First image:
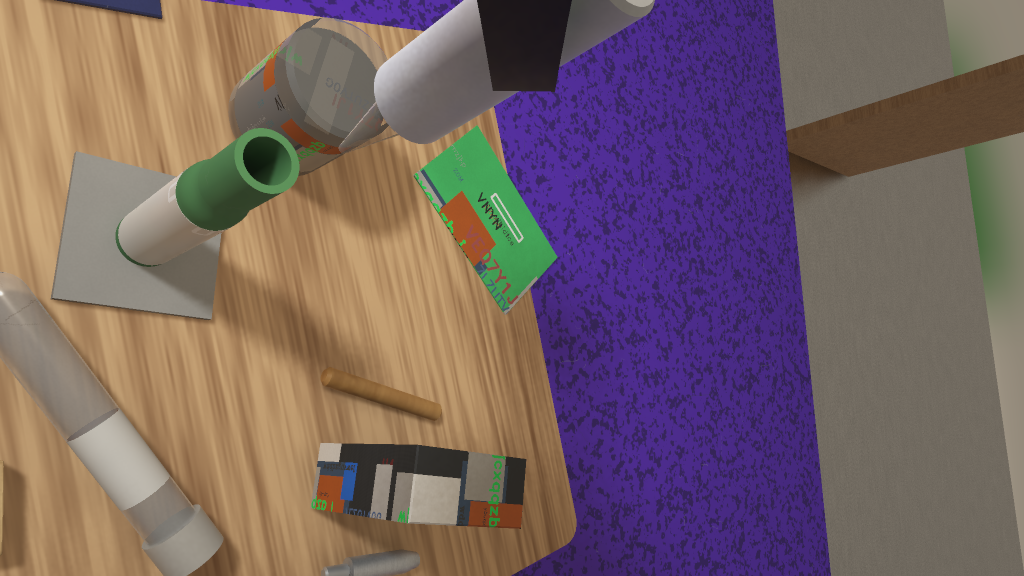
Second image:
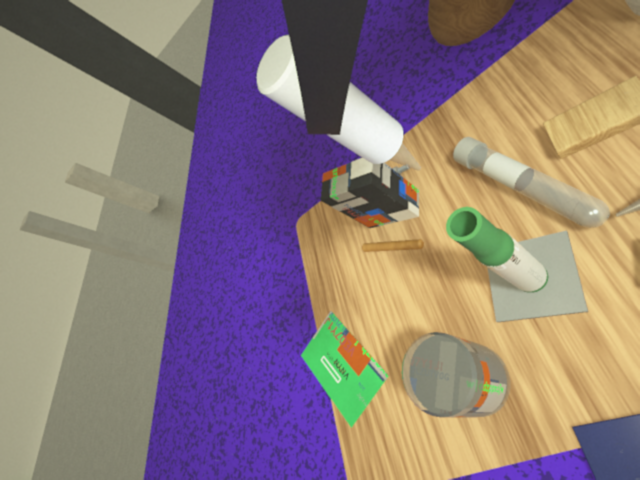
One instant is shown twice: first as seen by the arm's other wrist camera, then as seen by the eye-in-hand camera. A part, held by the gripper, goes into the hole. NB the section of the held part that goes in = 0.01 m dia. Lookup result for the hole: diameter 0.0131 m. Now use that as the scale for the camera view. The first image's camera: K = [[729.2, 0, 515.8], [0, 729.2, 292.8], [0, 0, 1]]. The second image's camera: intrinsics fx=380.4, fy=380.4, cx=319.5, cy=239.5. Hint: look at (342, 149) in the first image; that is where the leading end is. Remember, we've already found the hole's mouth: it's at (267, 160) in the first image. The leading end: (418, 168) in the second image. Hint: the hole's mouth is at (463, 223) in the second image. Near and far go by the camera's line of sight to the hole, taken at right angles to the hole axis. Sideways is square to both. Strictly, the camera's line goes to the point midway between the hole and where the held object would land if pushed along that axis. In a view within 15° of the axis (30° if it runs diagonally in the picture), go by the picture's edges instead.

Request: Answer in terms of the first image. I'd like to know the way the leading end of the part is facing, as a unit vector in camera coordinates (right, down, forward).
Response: [-0.68, 0.21, 0.70]
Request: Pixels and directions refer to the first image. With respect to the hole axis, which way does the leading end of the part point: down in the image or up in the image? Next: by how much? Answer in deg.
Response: down, 3°
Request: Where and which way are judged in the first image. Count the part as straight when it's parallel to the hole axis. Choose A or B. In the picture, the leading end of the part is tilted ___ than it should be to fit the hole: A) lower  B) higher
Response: A
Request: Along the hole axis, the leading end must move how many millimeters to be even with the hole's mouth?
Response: 41.3 mm
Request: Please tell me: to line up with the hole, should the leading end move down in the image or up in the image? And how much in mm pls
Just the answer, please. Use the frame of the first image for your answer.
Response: up, 6.5 mm
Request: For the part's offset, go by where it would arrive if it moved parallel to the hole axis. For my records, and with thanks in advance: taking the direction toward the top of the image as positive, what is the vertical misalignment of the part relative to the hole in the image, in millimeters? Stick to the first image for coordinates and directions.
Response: -6.5 mm
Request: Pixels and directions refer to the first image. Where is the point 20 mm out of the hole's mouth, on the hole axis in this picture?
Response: (303, 138)
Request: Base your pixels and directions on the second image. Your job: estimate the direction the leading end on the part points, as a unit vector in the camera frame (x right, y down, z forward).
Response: [0.68, 0.24, 0.69]
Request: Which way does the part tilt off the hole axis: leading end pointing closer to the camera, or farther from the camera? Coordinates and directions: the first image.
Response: closer
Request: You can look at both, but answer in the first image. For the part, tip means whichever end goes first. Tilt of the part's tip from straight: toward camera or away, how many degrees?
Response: Toward, 3°
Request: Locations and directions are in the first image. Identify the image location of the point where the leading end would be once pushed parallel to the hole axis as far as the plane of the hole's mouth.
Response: (262, 195)
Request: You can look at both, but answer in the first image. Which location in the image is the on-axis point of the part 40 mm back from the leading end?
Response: (458, 69)
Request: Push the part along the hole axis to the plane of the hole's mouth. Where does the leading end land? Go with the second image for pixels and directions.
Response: (461, 205)
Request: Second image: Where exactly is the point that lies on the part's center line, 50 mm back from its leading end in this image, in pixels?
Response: (339, 110)
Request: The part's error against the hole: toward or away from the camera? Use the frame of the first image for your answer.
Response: Toward
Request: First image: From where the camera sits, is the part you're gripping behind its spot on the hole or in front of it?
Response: In front
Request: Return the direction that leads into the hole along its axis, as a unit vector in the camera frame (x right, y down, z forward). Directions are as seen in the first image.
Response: [-0.67, 0.14, 0.73]
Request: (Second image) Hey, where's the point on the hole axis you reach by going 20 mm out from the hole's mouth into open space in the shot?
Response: (443, 208)
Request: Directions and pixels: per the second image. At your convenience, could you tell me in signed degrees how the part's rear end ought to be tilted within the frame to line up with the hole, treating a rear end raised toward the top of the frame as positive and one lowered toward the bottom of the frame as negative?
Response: +3°
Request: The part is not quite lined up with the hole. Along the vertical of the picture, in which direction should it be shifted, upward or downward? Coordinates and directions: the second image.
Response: Downward
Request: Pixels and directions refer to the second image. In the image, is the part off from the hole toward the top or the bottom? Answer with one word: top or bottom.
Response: top
